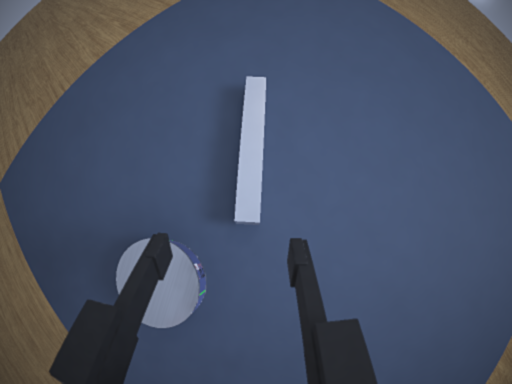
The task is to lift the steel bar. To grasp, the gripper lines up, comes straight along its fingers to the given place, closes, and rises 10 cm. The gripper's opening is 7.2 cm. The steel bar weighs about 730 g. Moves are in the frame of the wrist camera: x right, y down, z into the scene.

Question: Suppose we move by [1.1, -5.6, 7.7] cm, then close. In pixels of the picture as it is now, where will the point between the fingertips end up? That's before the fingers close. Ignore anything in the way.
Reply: [249, 168]

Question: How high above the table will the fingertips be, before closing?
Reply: 3.5 cm

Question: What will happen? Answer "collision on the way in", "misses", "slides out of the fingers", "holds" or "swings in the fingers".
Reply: misses
